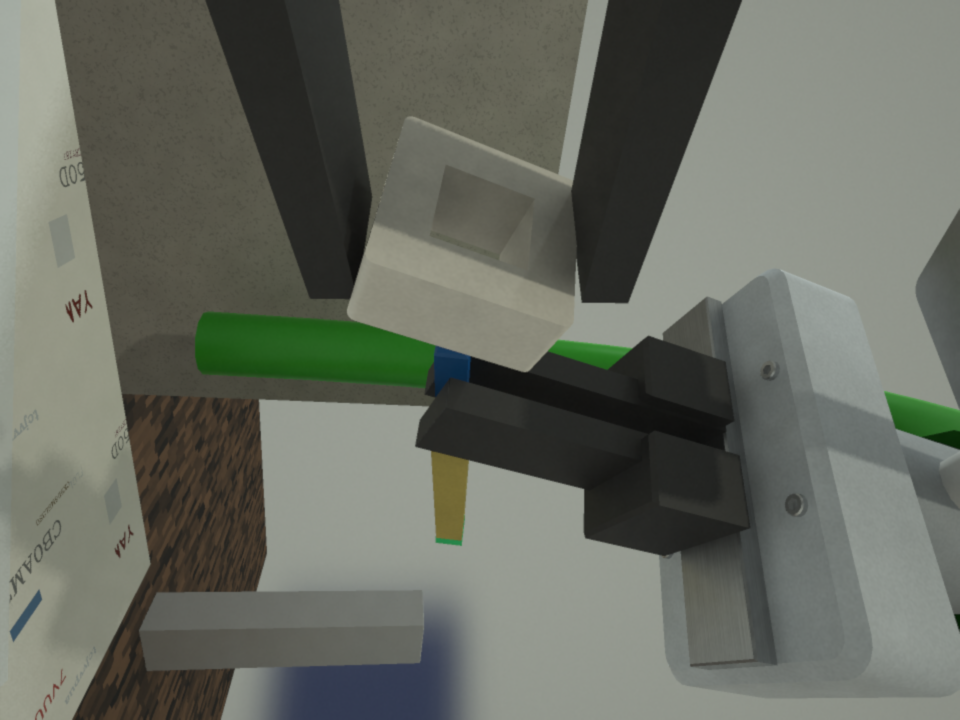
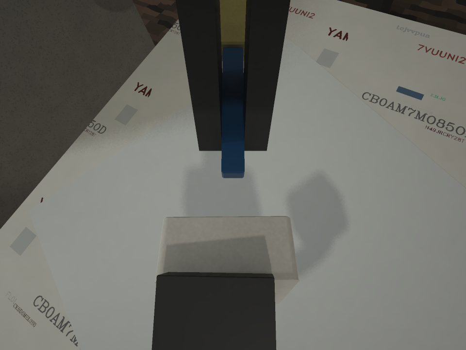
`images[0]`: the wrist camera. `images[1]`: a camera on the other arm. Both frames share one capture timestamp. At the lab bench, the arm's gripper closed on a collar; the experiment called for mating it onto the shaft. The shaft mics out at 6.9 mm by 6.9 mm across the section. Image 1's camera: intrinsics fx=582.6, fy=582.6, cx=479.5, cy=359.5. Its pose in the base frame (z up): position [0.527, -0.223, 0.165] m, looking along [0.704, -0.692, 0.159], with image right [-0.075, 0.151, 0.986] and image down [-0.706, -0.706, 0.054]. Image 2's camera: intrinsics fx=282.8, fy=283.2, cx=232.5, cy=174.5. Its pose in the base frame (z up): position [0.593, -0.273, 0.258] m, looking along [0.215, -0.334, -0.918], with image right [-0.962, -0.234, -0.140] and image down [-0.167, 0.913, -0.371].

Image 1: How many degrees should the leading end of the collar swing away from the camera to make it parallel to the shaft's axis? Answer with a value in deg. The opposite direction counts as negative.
-3
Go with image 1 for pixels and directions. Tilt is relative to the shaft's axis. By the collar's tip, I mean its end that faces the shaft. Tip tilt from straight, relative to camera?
3° away from the camera.
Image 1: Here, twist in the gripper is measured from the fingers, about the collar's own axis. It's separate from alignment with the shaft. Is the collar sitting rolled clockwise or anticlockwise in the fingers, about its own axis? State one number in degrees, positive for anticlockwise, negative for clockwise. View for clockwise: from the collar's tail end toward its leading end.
-7
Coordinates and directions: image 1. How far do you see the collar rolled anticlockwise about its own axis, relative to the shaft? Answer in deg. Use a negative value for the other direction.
-1
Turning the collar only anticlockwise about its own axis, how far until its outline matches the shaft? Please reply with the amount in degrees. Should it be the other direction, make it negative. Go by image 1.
1
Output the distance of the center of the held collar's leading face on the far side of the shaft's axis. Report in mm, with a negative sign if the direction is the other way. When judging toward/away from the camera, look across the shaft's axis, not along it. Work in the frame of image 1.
1.6
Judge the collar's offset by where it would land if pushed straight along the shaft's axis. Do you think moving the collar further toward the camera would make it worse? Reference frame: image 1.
No
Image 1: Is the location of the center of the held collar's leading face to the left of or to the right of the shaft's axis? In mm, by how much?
0.1 mm right
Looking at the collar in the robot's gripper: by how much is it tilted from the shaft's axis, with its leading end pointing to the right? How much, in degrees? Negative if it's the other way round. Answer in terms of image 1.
-18
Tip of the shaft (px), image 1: (453, 341)
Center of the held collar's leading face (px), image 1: (454, 273)
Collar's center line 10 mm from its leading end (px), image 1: (474, 236)
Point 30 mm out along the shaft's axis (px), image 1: (454, 233)
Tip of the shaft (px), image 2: (232, 175)
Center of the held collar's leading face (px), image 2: (227, 239)
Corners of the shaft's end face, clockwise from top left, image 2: (223, 173), (242, 173), (242, 178), (223, 178)
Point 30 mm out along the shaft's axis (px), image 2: (232, 280)
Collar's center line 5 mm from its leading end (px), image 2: (227, 256)
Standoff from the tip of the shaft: 18.8 mm
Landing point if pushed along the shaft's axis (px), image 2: (227, 175)
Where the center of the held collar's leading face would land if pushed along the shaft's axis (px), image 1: (453, 335)
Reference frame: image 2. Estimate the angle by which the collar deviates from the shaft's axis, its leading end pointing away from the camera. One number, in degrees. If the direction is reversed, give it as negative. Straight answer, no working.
18
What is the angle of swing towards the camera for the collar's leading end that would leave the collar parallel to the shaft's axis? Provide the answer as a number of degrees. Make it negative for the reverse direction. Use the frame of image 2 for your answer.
18
